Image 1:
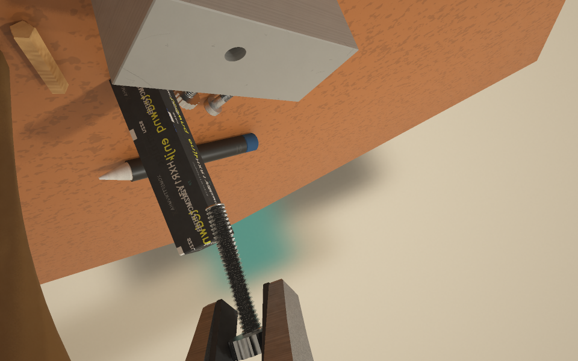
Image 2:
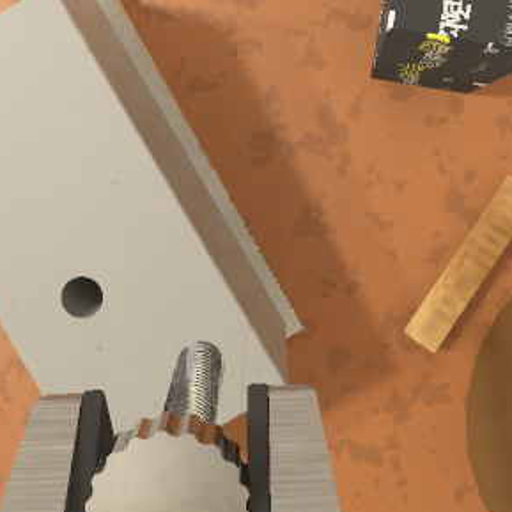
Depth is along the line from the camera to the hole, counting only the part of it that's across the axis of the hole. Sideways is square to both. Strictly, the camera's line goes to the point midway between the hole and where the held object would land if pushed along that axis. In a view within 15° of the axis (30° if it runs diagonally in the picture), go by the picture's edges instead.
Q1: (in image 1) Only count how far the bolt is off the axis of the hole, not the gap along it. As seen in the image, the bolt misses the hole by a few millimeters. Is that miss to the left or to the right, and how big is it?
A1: To the left, 20 mm
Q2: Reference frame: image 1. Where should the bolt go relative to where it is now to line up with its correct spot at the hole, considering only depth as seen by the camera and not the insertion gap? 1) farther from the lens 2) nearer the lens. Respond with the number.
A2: 2
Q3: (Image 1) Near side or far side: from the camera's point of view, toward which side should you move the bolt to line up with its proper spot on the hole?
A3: Near side
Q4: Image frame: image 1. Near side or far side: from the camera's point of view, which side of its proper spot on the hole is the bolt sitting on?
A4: Far side
